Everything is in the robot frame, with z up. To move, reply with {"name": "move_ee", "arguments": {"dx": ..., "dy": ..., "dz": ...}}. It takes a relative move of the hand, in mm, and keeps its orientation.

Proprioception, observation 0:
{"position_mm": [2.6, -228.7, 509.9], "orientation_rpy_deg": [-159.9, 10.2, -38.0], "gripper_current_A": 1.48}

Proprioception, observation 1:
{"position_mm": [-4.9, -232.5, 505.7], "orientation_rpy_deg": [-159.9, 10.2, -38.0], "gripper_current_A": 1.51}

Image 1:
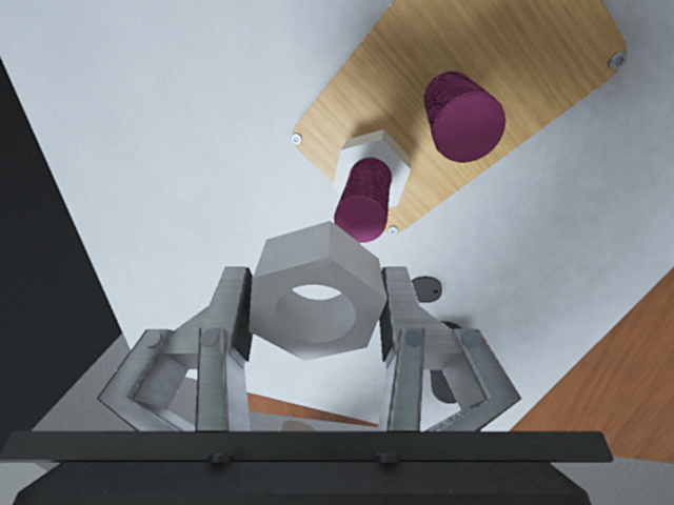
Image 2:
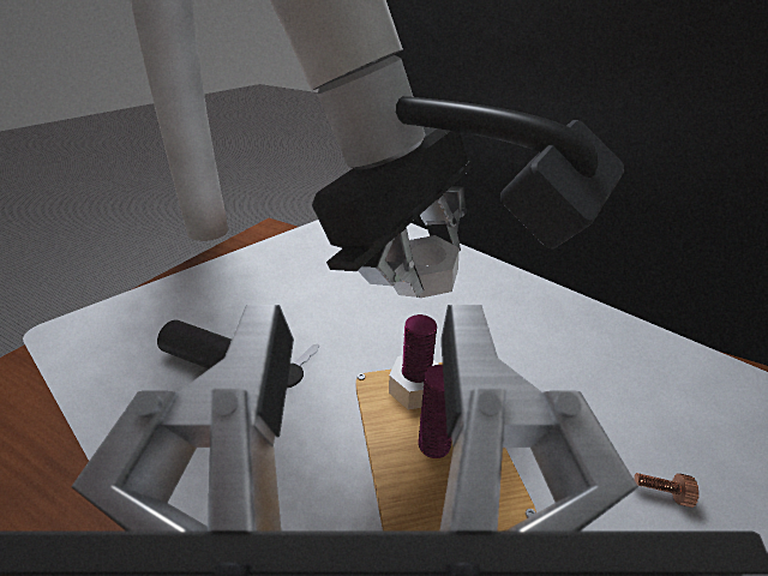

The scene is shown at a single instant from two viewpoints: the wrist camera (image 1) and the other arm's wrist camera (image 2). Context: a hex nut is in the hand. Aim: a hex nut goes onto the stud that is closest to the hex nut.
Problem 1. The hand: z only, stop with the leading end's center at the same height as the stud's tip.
{"name": "move_ee", "arguments": {"dx": 0.0, "dy": 0.0, "dz": -33.1}}
